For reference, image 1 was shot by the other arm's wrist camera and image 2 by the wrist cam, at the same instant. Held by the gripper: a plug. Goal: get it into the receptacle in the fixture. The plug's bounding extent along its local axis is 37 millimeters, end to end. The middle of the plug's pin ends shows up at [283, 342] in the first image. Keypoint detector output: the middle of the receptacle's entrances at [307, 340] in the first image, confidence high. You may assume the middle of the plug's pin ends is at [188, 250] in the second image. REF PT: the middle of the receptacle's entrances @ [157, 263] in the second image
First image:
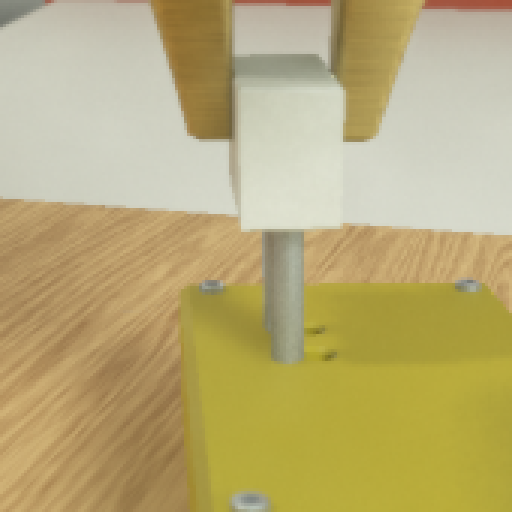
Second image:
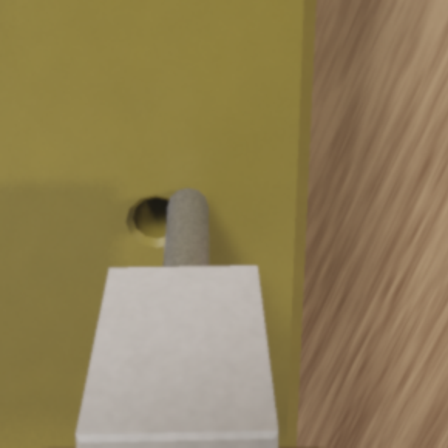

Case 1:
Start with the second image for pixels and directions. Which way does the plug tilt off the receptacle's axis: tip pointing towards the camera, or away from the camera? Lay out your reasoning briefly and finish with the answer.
If it were straight, the plug would be seen about 38° from end-on
It's seen about 35° from end-on
Its rear end leans 38 - 35 = 3° towards the camera, so its tip points away from the camera
=> away
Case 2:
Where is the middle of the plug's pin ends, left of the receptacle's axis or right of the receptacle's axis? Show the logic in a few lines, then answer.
Tip at [188, 250], receptacle at [157, 263]
Gap along the axis ≈ 0.6 mm
Pushed straight in, it lands at [188, 247]
Its miss has a component of 29.6 px right
Scale that way ≈ 8.18 px/mm
Offset = 29.6 / 8.18 = 3.6 mm
=> right
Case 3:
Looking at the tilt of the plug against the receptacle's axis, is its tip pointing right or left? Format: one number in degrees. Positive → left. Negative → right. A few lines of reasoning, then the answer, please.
Tip at [188, 250]
20 mm back along its center line: [185, 383]
If it were straight, that would be at [180, 392]
The difference has a component of 3.8 px right
At about 10.77 px/mm, that's 3.8 / 10.77 = 0.4 mm
Its rear end leans asin(0.4 / 20) = 1° that way, so its tip points left
=> 1
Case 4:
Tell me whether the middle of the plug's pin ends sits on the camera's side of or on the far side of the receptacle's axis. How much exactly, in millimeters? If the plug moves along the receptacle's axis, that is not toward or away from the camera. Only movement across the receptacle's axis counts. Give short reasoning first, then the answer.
The second image: tip at [188, 250], receptacle at [157, 263]
The first image: tip at [283, 342], receptacle at [307, 340]
Let g be the gap along the axis, d the offset away from the second image's camera, and s the offset to the right in the second image
s ≈ 3.6 mm
In the second image it looks -1.8 mm out along the axis: 0.63 g + 0.77 d - 0.02 s = -1.8
In the first image it looks -0.3 mm out along the axis: 0.95 g + 0.31 d - 0.01 s = -0.3
Solving: g = 0.6 mm, d = -2.8 mm
=> camera's side, 2.8 mm
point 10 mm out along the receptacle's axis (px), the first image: [309, 273]
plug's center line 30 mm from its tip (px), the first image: [282, 128]
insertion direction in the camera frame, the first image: [-0.03, 0.88, 0.48]
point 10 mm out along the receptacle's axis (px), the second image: [150, 326]
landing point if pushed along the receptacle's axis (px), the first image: [283, 346]
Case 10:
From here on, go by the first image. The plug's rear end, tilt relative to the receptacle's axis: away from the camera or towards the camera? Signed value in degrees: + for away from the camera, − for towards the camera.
-3
